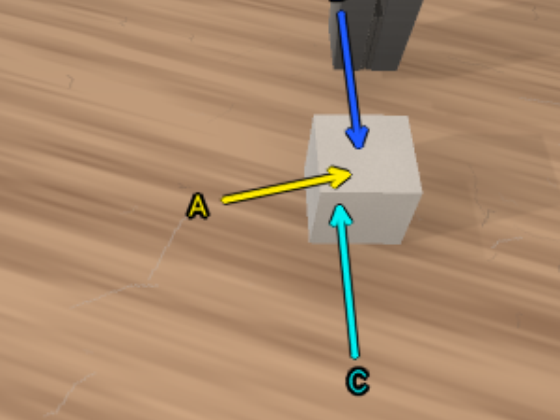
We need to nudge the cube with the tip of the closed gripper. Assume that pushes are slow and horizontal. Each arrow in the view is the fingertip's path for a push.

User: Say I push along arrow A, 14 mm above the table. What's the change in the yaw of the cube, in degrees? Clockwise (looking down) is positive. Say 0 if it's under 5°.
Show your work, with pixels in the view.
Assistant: The push goes from (224, 200) to (347, 174).
In the view, it goes mostly right.
The center of mass is at (357, 180). Projected to the push's height, it's at (359, 175).
The push's line passes through the center of mass.
Pushing right, through the center of mass, slides it with almost no turn.
Answer: 0
